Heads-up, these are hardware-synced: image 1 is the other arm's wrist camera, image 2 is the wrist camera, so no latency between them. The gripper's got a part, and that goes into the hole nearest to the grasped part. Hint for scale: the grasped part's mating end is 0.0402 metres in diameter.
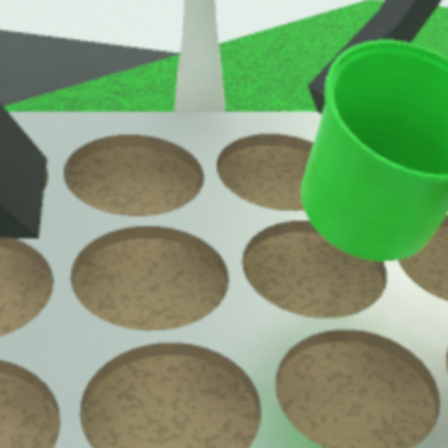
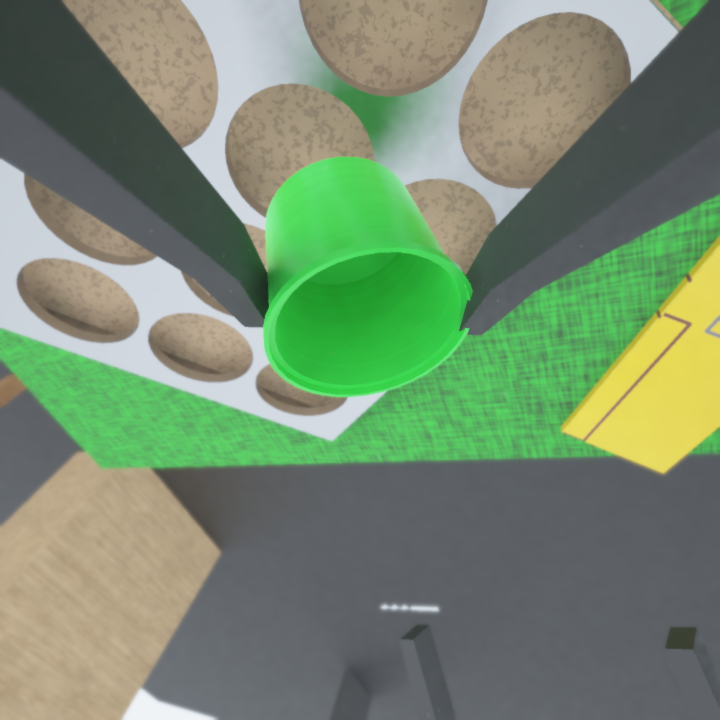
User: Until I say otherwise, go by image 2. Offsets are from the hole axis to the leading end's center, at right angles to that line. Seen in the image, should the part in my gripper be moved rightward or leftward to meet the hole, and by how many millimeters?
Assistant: Leftward, 14.4 mm
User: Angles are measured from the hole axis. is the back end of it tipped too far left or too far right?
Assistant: right
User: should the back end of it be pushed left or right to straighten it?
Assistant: left
